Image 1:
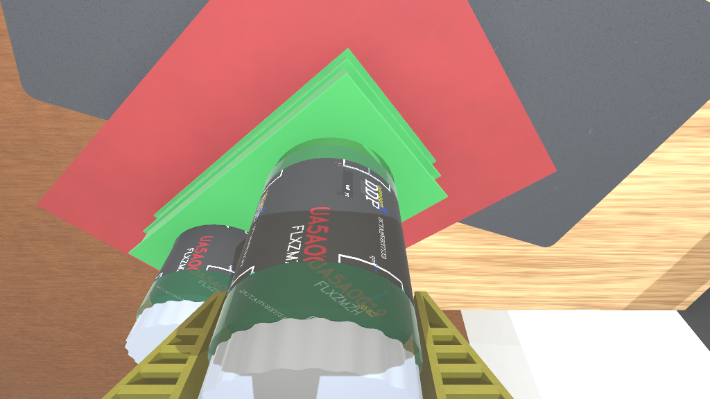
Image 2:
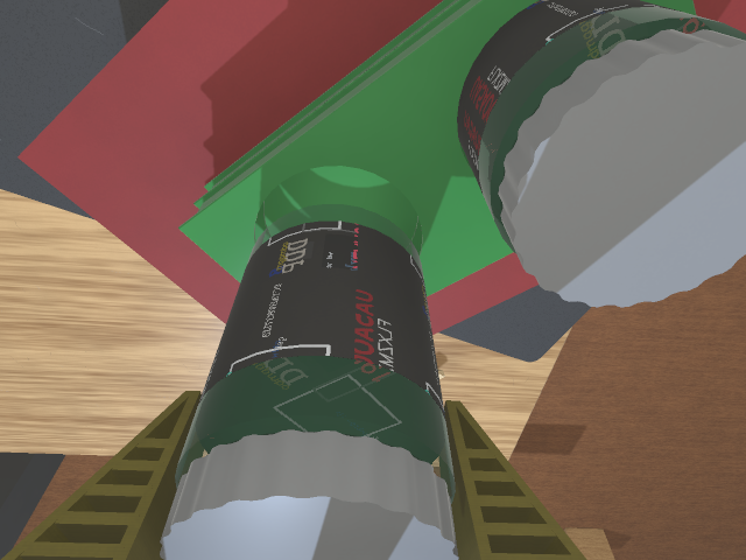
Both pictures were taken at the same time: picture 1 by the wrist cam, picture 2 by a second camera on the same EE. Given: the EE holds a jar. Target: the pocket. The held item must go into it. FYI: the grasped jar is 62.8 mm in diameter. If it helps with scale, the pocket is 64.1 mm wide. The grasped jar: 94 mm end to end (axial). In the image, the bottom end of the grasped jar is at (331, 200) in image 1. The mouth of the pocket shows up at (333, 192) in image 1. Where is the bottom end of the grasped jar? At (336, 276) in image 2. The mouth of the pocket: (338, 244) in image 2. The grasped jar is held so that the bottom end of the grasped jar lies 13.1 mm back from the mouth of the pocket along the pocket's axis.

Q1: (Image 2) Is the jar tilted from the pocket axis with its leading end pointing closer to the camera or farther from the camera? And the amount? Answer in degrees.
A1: 1 degree closer
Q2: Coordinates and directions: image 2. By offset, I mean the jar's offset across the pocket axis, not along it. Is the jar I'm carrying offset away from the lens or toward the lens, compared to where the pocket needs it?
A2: It's offset away from the lens.
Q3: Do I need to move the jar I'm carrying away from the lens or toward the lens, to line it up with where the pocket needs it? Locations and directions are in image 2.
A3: I need to move it toward the lens.
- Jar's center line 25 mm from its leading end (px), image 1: (328, 237)
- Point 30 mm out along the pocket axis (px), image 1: (329, 233)
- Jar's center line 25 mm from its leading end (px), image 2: (332, 324)
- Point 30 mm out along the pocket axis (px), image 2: (334, 295)
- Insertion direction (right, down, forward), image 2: [0.00, -0.62, 0.79]
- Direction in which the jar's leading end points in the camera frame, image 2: [0.00, -0.63, 0.78]
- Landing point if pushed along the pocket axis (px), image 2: (338, 255)
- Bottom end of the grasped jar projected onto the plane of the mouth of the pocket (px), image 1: (332, 184)
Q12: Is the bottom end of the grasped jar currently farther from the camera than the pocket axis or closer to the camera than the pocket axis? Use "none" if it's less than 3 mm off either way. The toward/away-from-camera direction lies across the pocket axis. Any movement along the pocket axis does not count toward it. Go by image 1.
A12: Closer
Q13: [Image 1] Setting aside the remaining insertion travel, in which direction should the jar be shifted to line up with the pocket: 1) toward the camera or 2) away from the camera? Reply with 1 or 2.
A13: 2
